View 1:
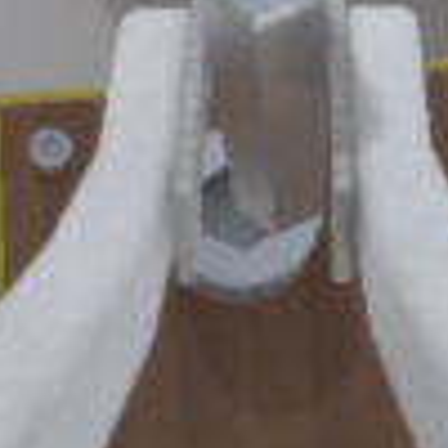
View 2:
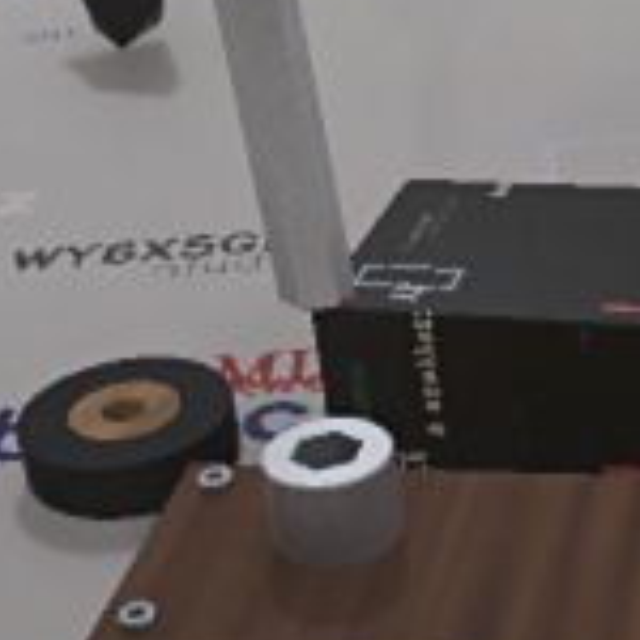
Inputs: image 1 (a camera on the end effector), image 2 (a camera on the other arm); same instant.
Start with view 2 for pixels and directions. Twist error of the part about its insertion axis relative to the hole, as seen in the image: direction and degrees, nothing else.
clockwise 10°
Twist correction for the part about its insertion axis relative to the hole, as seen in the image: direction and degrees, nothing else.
counterclockwise 10°
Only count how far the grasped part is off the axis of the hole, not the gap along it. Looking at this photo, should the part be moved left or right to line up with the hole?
It should be moved left.
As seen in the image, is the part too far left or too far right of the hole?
Too far right
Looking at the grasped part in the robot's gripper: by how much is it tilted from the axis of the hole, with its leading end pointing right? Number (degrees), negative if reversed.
3
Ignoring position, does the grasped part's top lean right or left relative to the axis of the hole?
left
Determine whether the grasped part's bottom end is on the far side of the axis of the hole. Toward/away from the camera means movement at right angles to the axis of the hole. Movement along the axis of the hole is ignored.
no
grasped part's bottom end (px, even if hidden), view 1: (280, 186)
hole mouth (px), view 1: (241, 204)
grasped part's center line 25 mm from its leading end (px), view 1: (276, 131)
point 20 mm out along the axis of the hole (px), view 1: (246, 167)
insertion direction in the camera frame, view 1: [-0.08, 0.38, 0.92]
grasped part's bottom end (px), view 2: (318, 296)
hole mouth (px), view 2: (326, 450)
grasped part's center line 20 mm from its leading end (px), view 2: (285, 137)
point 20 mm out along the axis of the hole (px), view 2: (304, 308)
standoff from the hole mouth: 23.0 mm
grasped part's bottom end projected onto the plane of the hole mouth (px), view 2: (343, 462)
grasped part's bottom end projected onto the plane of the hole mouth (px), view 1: (271, 227)
